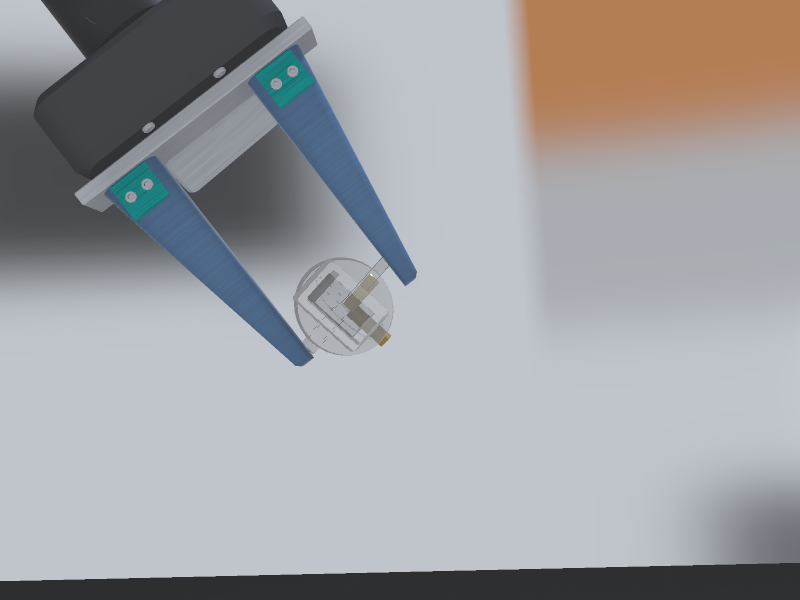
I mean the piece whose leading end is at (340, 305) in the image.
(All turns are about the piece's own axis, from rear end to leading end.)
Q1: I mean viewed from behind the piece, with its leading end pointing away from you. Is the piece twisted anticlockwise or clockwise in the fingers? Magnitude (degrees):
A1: clockwise, 10°
